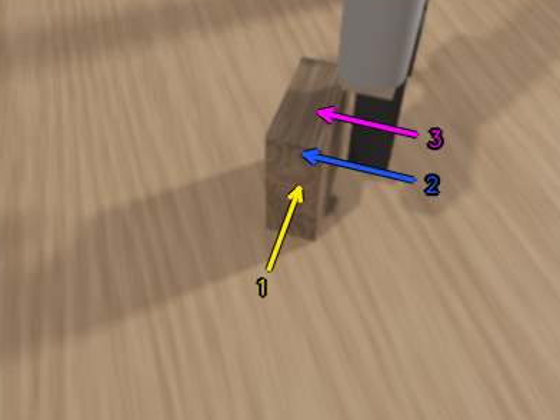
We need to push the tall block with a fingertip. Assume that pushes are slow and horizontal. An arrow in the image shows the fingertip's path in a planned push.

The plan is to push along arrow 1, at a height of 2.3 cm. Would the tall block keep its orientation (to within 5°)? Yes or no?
Yes
